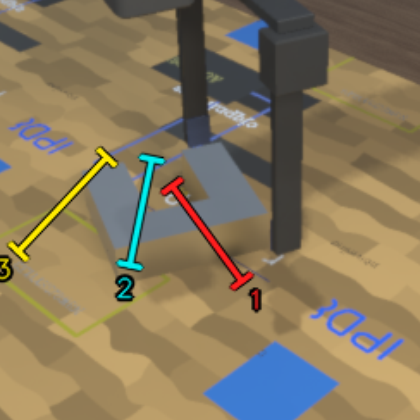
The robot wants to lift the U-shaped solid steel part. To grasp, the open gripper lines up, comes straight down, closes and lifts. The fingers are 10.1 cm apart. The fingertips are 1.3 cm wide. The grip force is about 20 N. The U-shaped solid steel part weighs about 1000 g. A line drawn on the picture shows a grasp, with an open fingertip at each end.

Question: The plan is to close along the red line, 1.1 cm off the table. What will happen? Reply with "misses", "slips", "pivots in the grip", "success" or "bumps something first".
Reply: success
